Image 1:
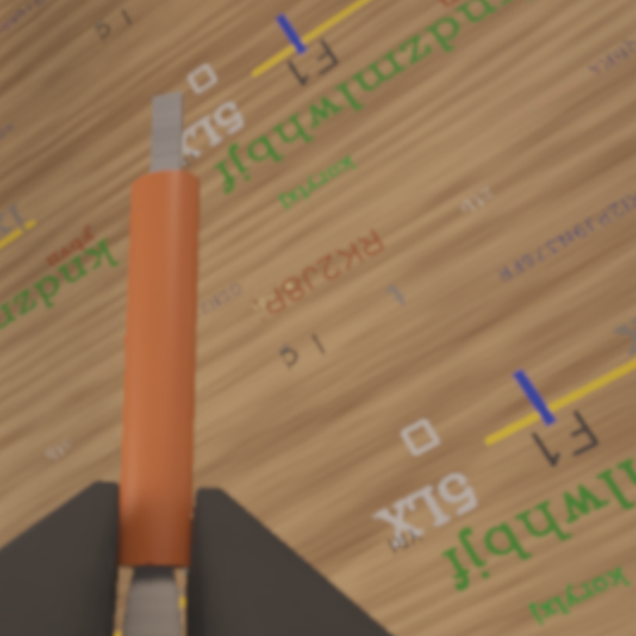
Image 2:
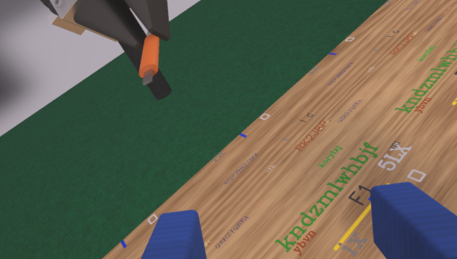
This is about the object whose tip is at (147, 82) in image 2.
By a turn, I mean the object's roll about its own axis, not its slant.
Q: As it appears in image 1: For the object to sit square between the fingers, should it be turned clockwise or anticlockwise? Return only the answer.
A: clockwise
